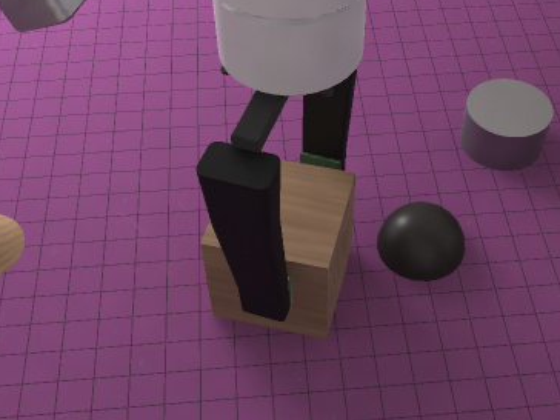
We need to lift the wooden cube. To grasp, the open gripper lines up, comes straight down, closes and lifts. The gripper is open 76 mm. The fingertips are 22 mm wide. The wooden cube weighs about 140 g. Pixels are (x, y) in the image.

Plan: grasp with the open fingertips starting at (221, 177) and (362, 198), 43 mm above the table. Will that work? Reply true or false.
true
